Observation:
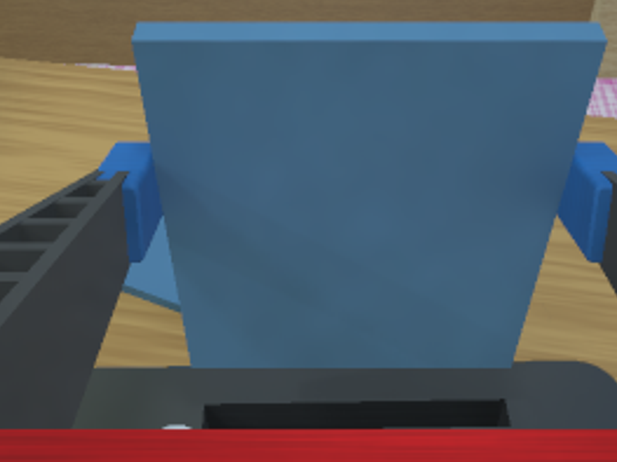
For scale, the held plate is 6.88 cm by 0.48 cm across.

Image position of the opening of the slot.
(355, 415)
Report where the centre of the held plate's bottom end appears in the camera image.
(350, 359)
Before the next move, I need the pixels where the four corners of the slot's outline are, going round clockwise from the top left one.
(204, 404), (505, 399), (510, 426), (201, 431)
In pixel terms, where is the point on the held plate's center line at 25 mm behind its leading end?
(354, 286)
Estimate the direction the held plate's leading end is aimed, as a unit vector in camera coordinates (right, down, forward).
[0.00, 0.72, 0.70]
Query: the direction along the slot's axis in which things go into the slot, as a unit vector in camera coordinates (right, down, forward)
[0.00, 0.72, 0.70]
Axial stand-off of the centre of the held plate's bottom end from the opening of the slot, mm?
20 mm
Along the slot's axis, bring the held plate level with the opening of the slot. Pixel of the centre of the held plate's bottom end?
(348, 408)
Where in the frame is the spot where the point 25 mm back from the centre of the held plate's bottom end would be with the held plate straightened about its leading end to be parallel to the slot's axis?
(354, 286)
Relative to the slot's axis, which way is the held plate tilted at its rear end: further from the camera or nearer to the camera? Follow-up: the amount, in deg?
0°
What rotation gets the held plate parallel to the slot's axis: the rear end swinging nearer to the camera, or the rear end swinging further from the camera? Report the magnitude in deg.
0°
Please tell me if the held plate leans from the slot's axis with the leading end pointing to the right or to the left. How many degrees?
0°
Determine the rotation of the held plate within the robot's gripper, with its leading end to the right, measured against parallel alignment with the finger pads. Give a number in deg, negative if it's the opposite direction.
0
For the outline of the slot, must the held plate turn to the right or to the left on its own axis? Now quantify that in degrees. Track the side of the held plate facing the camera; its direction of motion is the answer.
1° right
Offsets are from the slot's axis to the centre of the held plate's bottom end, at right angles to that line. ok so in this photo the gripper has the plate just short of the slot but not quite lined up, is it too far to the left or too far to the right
too far to the left
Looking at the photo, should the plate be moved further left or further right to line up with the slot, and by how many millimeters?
Further right, 2 mm
